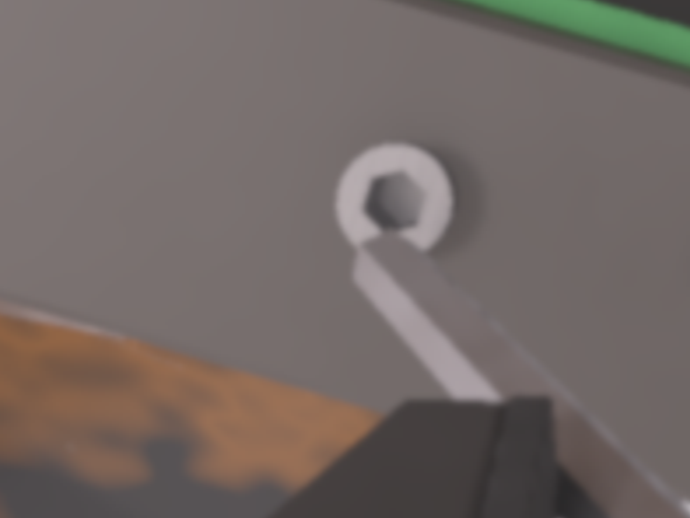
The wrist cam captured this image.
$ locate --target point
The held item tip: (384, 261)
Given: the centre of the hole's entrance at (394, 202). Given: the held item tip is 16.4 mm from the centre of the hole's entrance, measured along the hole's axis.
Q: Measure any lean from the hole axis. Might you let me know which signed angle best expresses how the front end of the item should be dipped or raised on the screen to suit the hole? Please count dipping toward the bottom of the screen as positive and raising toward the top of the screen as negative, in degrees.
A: +7°

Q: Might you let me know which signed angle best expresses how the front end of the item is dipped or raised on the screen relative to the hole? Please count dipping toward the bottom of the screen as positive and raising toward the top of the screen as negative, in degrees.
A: -7°

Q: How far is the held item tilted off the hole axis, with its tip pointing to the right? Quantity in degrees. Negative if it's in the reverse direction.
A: -27

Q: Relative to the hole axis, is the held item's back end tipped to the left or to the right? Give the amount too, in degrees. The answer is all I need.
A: 27° right

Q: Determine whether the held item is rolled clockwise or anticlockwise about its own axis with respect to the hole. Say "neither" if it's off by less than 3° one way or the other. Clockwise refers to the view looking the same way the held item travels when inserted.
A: anticlockwise

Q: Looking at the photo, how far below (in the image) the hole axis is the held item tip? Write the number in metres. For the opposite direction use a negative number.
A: 0.0018

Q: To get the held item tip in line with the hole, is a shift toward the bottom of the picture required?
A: no

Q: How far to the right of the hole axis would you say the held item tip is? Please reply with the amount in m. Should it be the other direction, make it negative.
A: 0.0031
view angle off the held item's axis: 21°
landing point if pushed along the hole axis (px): (436, 227)
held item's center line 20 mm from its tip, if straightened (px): (298, 318)
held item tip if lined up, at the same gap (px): (337, 232)
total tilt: 28°
